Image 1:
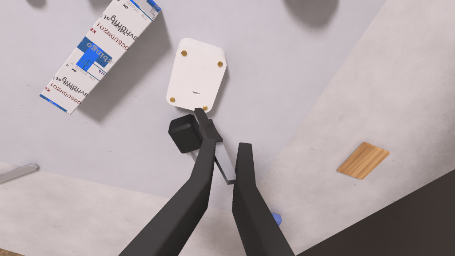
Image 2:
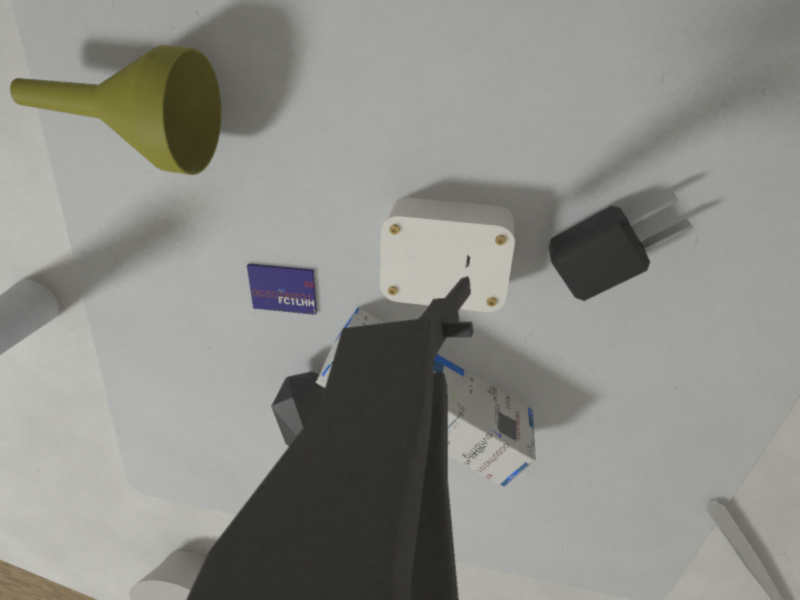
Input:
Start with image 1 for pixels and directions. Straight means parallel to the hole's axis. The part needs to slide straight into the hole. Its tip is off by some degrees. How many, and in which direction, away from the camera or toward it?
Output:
10.1 degrees, away from the camera.
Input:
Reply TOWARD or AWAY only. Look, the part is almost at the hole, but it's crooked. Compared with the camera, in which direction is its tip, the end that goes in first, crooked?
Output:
AWAY
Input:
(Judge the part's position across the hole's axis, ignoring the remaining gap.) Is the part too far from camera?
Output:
Yes
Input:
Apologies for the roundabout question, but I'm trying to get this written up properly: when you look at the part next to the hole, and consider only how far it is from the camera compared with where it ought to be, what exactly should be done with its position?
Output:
Move it closer to the camera
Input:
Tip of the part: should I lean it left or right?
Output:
Right.
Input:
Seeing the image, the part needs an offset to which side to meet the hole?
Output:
The left
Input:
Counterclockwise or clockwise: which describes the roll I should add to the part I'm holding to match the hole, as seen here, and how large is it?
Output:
Clockwise, 13.8°.
